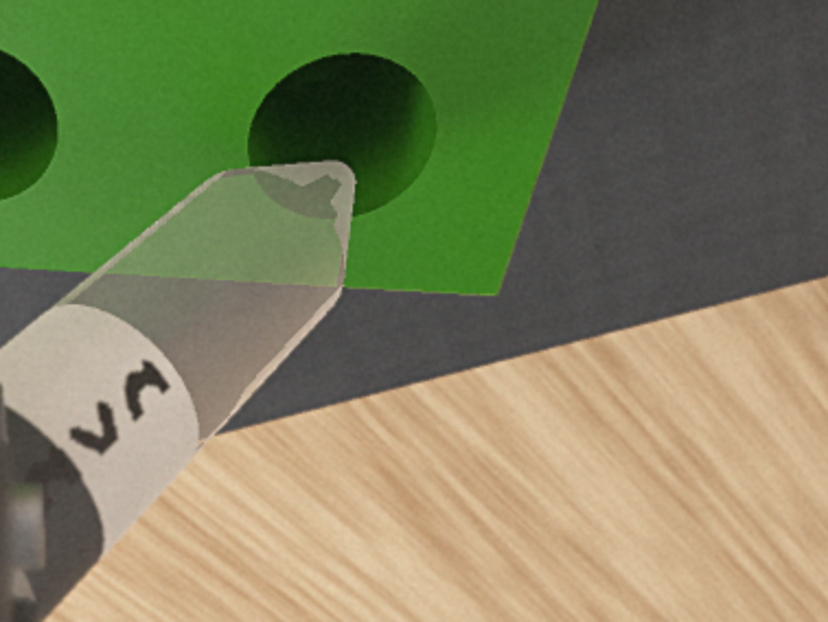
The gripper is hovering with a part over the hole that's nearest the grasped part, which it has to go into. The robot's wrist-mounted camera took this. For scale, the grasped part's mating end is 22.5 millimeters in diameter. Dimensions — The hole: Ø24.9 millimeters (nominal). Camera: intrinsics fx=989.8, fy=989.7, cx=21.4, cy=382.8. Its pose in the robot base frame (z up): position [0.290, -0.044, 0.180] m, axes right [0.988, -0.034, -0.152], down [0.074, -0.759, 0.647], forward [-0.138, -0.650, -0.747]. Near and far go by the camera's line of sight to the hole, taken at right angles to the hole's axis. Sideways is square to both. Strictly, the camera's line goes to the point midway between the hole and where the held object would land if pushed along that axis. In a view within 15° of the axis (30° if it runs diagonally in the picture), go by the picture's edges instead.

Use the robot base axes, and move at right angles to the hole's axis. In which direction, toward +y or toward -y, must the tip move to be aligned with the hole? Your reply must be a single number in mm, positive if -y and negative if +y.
-4
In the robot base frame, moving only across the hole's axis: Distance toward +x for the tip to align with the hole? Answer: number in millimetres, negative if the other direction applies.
0
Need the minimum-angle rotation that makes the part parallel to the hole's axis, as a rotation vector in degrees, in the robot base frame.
[-3, 31, 0]
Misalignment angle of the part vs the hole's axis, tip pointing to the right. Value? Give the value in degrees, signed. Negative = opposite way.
30
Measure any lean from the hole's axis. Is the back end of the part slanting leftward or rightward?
It slants leftward.
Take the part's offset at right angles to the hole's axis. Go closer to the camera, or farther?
Closer.
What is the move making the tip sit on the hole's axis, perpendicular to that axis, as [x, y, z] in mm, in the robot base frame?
[0.2, 3.7, 0.0]
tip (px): [336, 179]
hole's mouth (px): [339, 140]
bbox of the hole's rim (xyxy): [247, 53, 436, 219]
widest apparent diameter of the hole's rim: 193 px
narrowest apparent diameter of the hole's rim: 161 px
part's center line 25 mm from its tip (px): [241, 269]
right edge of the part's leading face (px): [355, 179]
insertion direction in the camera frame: [0.15, -0.65, 0.75]
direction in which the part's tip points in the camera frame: [0.64, -0.55, 0.54]
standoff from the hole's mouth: 4 mm
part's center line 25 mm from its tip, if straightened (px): [353, 283]
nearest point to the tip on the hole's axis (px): [342, 155]
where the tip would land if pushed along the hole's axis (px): [333, 165]
